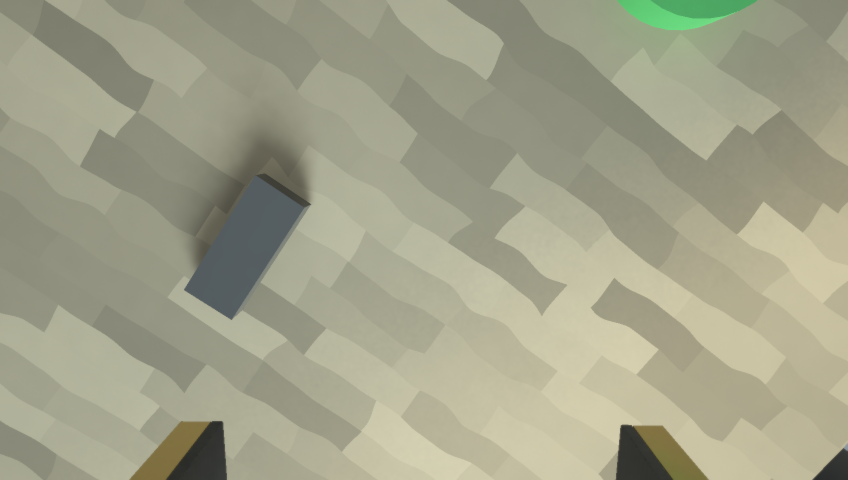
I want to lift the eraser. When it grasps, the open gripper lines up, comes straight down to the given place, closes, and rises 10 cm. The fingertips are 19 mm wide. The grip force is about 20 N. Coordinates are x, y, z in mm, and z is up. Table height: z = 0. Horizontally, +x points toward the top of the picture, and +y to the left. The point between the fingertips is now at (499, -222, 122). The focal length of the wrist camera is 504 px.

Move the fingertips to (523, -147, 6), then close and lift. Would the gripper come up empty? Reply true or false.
false

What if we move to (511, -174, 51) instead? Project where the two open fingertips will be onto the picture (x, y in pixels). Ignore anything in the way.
(165, 302) and (402, 304)
